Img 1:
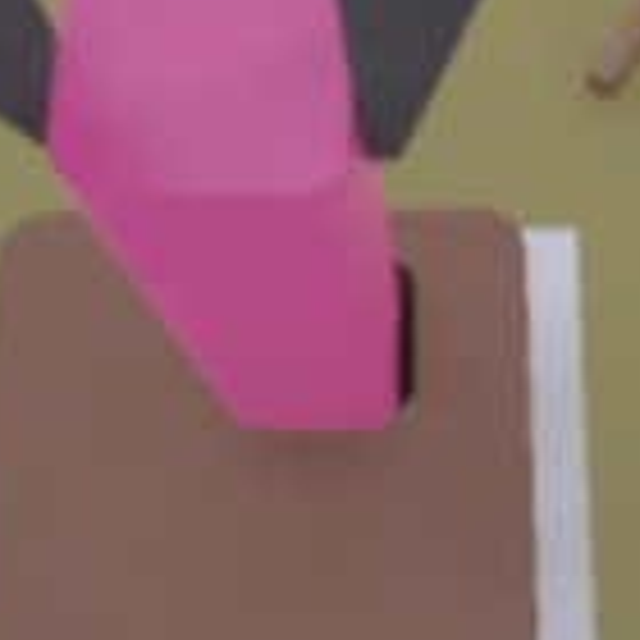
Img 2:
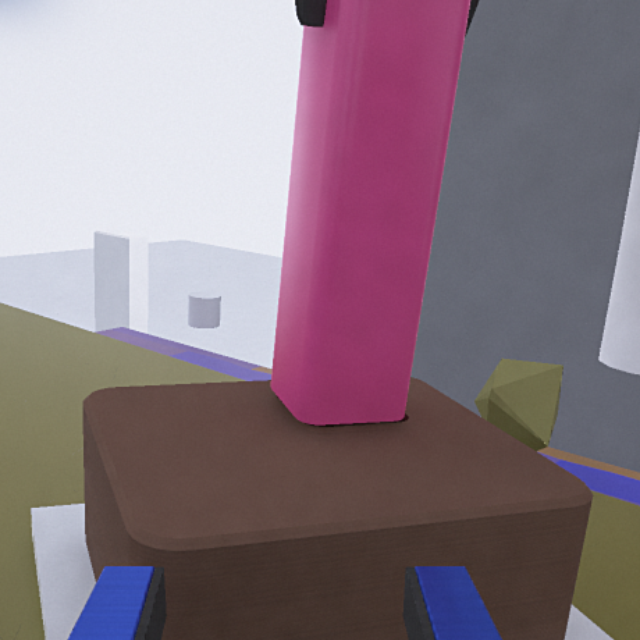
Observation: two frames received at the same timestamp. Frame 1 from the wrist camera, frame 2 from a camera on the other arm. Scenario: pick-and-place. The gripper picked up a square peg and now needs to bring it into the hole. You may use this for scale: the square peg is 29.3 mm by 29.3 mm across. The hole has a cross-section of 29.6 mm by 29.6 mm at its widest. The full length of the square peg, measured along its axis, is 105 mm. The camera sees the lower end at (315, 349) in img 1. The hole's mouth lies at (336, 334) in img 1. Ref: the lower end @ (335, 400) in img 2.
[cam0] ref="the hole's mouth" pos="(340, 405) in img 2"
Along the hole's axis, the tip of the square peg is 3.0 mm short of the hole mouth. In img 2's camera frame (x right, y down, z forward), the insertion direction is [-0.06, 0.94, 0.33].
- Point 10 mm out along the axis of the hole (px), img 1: (330, 314)
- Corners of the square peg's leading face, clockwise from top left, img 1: (238, 273), (397, 273), (395, 428), (230, 428)
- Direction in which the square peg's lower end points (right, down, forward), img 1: [0.00, 0.28, 0.96]
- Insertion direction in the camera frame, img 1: [0.01, 0.34, 0.94]
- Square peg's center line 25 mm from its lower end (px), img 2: (347, 307)
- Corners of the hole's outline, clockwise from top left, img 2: (271, 391), (368, 386), (416, 421), (309, 428)
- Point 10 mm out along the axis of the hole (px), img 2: (344, 369)
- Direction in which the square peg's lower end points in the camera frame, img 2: [-0.09, 0.92, 0.38]
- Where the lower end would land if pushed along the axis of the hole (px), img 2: (334, 411)
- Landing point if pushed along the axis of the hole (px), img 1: (317, 355)

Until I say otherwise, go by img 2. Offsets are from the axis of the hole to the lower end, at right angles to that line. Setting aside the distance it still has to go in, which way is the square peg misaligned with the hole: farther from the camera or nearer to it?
Nearer

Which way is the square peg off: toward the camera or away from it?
Toward the camera, 5.1 mm.

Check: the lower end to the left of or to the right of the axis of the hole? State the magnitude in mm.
1.5 mm left

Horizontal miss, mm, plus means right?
-1.5 mm

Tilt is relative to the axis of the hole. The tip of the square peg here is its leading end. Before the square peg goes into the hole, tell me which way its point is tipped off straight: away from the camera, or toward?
Away

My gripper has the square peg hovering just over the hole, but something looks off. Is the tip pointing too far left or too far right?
Too far left.

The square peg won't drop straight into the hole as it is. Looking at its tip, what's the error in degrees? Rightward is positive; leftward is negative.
-2°

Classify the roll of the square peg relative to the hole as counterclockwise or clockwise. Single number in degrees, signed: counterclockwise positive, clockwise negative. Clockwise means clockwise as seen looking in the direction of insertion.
0
